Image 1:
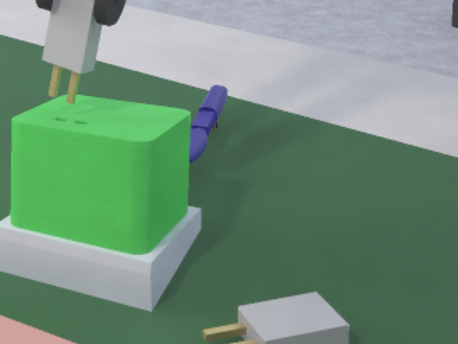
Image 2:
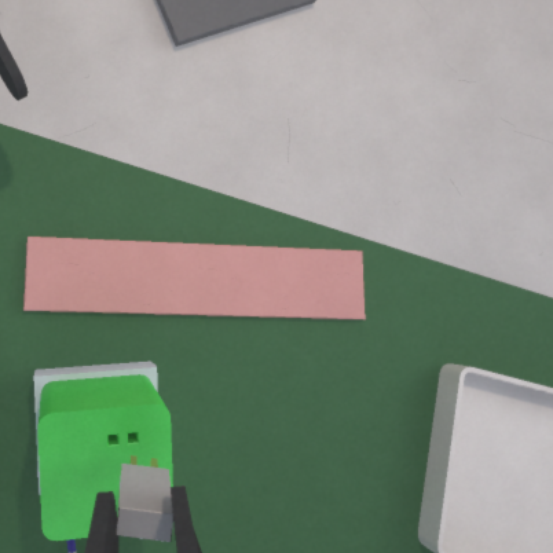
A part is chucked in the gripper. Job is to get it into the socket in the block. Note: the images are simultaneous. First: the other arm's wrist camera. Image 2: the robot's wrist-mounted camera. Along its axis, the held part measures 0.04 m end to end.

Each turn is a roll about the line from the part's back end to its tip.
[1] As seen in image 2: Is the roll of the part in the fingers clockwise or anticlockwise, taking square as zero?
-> Clockwise
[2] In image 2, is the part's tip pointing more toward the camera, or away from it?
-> Away
